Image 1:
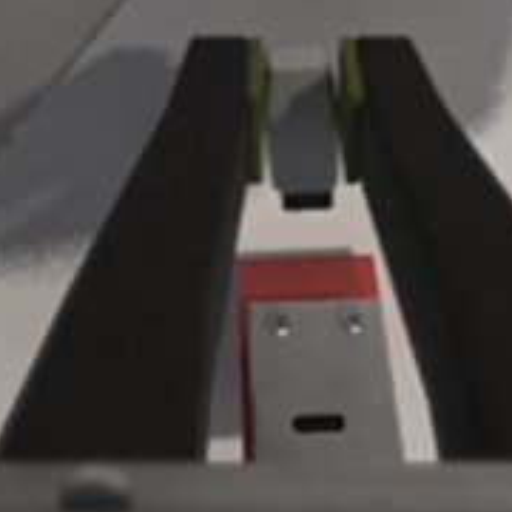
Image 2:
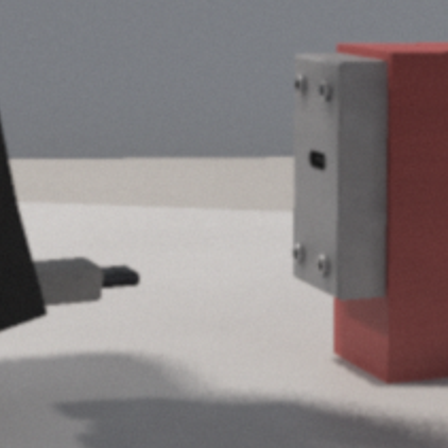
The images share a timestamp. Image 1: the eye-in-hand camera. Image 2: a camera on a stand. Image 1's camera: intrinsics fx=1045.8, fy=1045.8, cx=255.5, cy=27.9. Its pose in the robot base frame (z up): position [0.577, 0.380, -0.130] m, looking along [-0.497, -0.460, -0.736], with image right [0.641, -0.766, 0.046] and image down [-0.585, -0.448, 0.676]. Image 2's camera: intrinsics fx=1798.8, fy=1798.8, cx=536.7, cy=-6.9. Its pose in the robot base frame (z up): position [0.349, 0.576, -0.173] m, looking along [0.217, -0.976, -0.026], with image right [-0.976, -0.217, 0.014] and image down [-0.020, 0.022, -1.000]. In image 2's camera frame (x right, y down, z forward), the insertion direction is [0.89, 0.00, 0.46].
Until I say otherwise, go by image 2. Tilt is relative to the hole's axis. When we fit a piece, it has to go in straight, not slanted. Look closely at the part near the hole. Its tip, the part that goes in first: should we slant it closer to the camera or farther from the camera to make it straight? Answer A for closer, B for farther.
A

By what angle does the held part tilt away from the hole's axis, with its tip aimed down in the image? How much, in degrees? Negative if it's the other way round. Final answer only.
-1

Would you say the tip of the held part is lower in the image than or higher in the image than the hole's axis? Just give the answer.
lower

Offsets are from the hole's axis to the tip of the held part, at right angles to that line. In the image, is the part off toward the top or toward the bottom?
Bottom

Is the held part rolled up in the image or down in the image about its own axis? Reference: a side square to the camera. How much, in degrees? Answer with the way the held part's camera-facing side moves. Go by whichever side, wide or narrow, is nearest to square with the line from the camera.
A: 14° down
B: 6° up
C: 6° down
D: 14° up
A
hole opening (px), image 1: [319, 423]
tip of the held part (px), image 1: [308, 205]
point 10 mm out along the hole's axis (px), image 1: [321, 393]
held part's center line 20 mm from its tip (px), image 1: [300, 119]
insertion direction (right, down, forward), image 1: [0.00, 0.74, 0.68]
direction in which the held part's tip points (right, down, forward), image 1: [0.08, 0.73, 0.68]
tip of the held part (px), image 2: [132, 275]
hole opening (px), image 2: [317, 160]
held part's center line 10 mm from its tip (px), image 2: [76, 280]
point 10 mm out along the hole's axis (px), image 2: [265, 162]
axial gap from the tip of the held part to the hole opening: 34.5 mm
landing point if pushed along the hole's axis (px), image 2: [319, 261]
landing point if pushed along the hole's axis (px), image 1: [301, 325]

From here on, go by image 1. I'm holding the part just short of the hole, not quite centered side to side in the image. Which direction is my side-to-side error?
Leftward.

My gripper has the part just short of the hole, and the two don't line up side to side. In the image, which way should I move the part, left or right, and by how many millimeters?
Right, 4.2 mm

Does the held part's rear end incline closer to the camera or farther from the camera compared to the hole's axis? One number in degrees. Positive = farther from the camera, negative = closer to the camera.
-1
